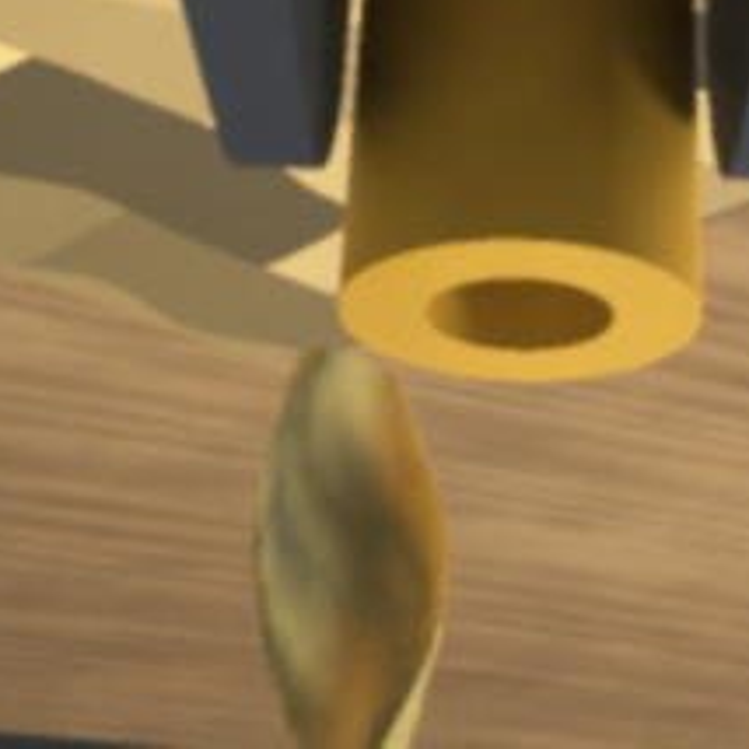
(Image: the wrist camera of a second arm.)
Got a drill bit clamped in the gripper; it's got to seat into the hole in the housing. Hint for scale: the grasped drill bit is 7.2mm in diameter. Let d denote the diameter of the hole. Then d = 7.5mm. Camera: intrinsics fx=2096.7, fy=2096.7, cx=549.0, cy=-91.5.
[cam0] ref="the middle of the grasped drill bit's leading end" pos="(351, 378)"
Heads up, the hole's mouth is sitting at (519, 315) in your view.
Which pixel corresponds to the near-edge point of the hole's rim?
(524, 278)
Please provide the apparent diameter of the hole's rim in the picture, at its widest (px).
189
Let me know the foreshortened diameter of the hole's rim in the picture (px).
73
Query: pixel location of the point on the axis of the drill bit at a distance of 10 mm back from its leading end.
(352, 647)
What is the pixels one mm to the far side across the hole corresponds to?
9.8
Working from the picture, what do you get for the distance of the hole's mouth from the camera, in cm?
8.4 cm
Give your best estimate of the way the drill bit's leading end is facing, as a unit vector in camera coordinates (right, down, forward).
[-0.05, -0.85, 0.53]
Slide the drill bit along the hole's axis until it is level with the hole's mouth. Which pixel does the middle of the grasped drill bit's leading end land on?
(357, 305)
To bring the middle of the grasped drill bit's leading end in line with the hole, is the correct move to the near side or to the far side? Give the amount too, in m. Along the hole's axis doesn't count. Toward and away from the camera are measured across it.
0.0003 m to the far side
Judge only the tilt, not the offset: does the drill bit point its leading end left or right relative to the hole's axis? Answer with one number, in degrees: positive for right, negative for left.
-4
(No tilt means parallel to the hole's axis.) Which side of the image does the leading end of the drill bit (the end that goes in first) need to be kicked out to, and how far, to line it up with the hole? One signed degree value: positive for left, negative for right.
-4°
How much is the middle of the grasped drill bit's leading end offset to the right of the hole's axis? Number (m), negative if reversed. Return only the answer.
-0.0064
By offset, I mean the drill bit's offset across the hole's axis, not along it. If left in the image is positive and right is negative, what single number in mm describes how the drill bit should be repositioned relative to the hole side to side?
-6.4 mm
